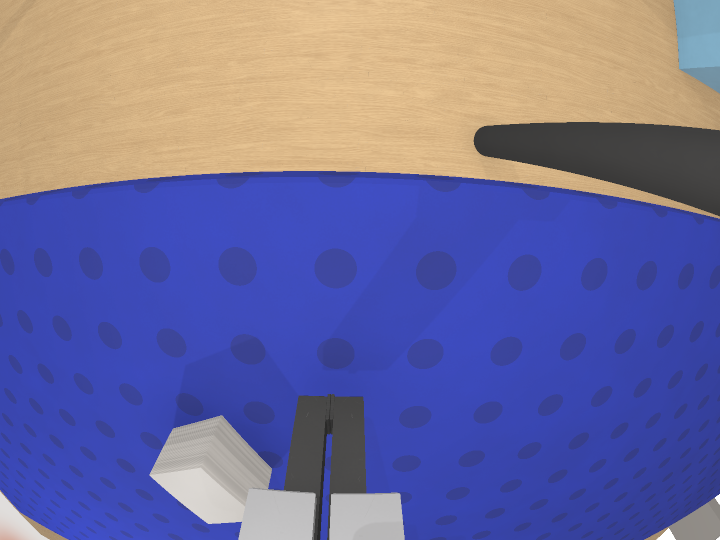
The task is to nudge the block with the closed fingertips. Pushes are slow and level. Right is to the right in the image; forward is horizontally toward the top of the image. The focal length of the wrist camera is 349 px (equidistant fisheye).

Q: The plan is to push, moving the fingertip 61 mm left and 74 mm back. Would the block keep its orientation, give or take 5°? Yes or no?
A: No

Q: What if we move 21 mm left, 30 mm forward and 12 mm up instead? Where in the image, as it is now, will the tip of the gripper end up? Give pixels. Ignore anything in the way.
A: [272, 364]

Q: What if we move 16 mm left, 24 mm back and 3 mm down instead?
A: [303, 431]

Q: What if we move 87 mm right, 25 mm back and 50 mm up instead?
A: [532, 503]

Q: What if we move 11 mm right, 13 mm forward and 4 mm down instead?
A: [355, 374]
